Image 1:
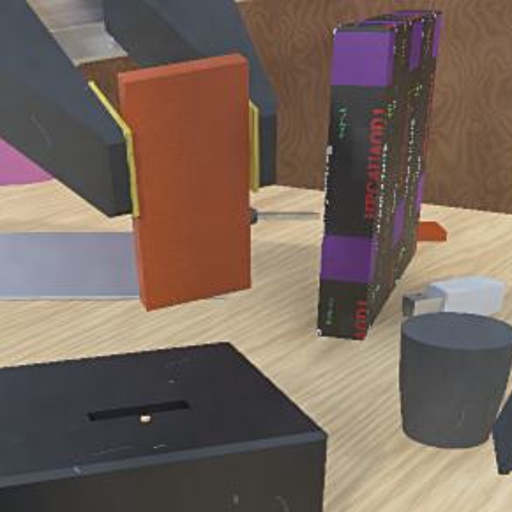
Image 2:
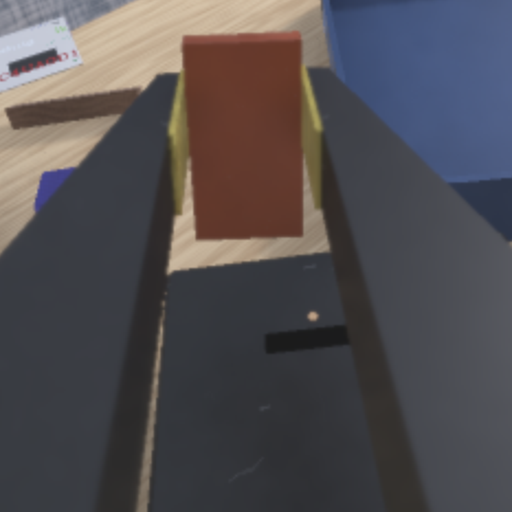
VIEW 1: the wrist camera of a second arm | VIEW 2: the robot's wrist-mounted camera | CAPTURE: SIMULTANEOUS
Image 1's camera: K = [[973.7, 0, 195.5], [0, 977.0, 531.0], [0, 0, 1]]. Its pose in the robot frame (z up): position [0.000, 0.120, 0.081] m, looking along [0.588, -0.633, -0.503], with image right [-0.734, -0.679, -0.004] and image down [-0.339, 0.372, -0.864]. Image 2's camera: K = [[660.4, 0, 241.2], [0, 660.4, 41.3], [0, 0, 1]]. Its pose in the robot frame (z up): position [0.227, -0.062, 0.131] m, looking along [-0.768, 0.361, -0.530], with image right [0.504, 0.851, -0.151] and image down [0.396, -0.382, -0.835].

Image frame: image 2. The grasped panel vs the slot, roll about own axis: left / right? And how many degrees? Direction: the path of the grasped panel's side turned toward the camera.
0°

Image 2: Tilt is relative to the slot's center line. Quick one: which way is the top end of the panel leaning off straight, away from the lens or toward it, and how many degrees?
Away from the lens, 11°

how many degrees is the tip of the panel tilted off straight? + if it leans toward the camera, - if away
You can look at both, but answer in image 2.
+11°

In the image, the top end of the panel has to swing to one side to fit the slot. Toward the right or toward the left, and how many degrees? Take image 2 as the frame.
Toward the left, 7°

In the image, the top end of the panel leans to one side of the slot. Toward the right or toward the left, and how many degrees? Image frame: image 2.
Toward the right, 7°

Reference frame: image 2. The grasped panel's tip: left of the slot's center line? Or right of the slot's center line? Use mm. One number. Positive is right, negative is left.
-10

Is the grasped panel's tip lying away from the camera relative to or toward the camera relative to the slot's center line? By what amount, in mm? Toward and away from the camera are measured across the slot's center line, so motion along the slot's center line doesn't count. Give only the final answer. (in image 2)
Away, 9 mm
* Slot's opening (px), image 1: (139, 410)
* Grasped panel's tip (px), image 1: (195, 295)
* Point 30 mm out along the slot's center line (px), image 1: (134, 276)
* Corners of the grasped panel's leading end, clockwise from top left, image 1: (140, 301), (243, 278), (251, 289), (146, 312)
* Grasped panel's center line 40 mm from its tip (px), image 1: (184, 94)
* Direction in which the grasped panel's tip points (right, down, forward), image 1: [0.05, 0.72, 0.69]
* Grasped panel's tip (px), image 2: (249, 232)
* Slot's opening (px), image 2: (315, 338)
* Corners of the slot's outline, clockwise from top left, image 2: (264, 333), (365, 322), (369, 342), (265, 354)
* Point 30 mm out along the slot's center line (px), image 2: (302, 248)
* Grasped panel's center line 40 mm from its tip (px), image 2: (242, 59)
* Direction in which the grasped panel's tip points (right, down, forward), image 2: [0.04, 0.94, 0.35]
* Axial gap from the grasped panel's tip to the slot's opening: 27 mm
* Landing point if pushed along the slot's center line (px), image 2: (266, 311)
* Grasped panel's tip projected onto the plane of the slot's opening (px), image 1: (196, 418)
